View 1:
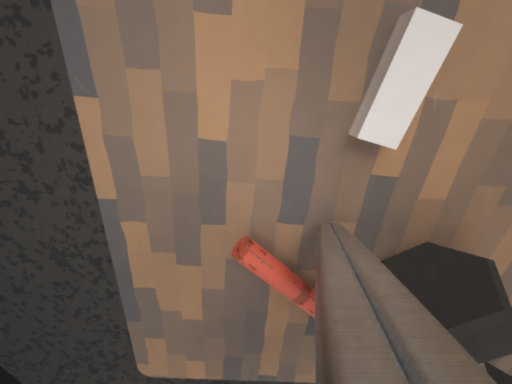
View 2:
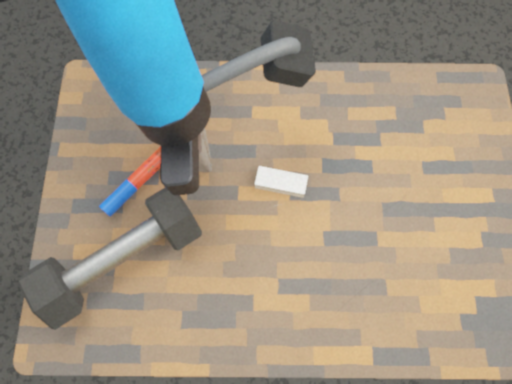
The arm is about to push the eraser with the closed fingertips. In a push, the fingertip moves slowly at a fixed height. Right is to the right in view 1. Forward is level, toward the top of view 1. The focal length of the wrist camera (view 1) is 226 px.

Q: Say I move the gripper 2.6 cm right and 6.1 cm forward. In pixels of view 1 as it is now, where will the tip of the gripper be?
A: (394, 125)

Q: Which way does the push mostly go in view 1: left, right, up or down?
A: up

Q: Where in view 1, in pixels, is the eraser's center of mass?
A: (397, 86)

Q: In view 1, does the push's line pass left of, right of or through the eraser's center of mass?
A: Right of it

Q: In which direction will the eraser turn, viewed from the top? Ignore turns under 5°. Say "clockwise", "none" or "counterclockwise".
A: counterclockwise
